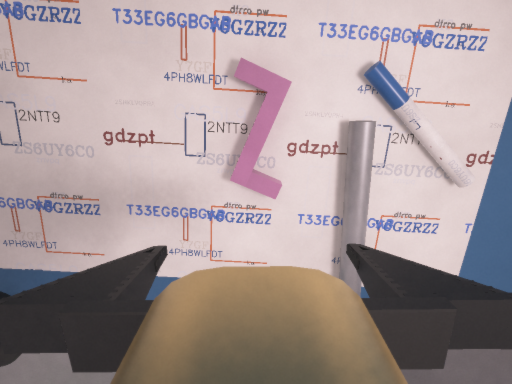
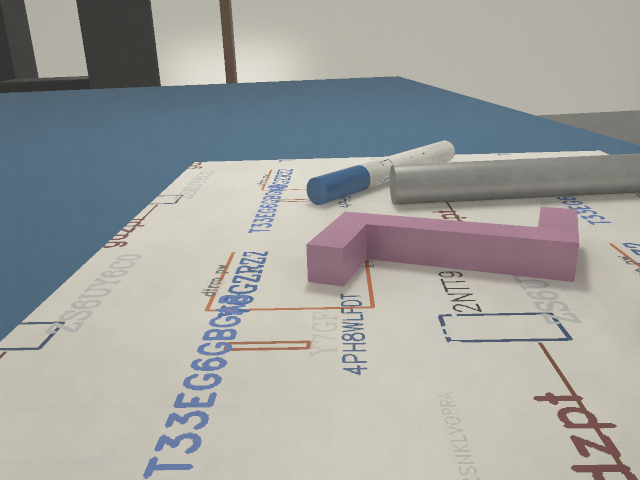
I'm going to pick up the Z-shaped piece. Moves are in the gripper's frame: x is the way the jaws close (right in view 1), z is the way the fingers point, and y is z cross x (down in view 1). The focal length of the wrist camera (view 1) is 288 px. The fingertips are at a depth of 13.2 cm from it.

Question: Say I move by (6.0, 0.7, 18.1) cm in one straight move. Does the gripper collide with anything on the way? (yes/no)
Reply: yes

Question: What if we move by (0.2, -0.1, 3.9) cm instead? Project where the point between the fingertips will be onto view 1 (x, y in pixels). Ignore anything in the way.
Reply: (259, 216)

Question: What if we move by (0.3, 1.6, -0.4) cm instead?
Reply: (263, 285)

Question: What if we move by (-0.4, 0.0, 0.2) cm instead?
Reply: (247, 247)

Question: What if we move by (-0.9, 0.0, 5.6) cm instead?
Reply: (242, 208)
